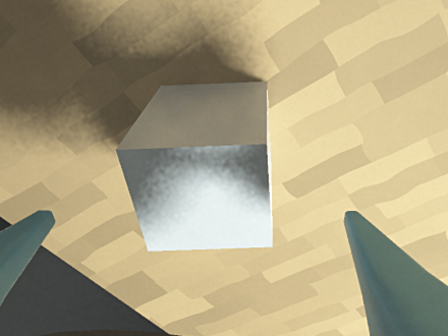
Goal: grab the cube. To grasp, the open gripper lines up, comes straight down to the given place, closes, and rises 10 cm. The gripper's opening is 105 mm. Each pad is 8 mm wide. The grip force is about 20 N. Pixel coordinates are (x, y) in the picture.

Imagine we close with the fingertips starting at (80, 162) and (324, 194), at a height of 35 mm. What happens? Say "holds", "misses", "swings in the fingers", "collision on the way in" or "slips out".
holds
